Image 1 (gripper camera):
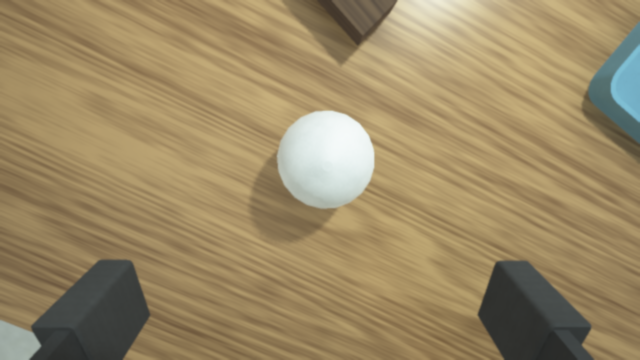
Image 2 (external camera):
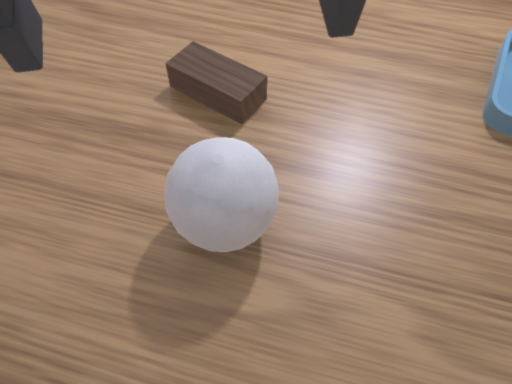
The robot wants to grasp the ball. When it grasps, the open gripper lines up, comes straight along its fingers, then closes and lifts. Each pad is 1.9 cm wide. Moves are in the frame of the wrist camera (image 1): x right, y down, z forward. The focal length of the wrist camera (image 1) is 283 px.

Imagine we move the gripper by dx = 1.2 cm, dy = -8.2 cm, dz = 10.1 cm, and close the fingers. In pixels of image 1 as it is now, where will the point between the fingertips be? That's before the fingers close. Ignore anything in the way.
(336, 102)

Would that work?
No.

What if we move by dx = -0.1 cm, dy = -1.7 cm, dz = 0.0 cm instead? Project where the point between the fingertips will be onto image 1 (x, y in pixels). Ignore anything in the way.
(311, 229)

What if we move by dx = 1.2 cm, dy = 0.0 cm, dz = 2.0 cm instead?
(348, 268)
